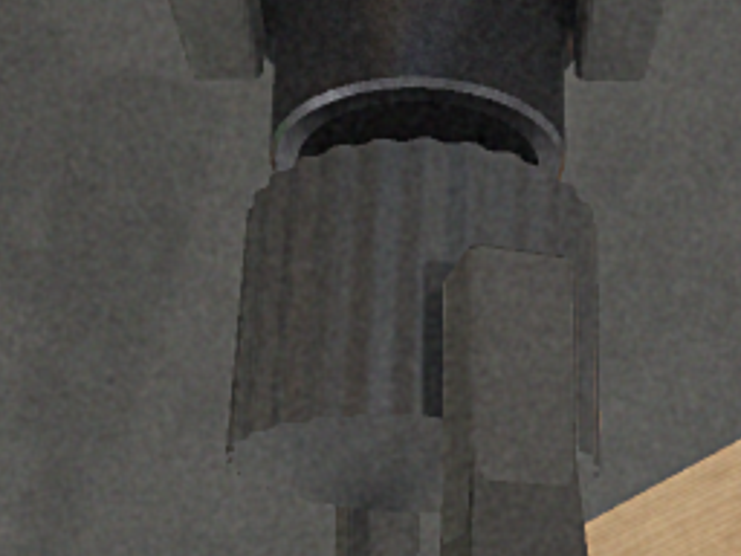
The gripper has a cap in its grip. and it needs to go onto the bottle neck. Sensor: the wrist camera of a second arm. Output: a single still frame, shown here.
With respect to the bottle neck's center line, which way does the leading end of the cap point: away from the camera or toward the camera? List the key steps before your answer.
If it were straight, the cap would be seen about 64° from end-on
It's seen about 62° from end-on
Its tail end leans 64 - 62 = 2° toward the camera, so its leading end points away from the camera
Answer: away
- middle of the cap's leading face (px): [422, 239]
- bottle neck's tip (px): [417, 172]
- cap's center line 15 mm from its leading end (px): [417, 356]
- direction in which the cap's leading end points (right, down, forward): [0.03, -0.97, 0.25]
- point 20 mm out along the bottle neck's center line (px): [415, 324]
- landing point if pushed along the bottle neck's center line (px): [423, 163]
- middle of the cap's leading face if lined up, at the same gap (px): [416, 247]
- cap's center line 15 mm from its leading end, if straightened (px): [420, 358]
